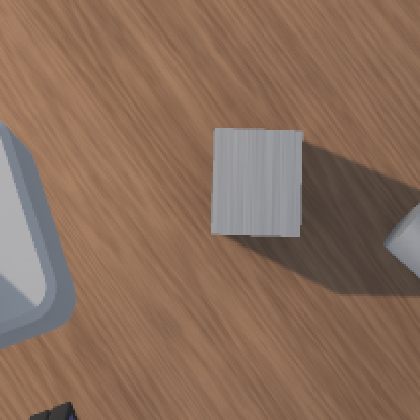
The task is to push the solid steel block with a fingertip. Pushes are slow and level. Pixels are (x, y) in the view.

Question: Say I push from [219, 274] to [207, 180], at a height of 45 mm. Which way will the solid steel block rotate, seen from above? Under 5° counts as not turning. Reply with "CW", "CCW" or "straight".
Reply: CW
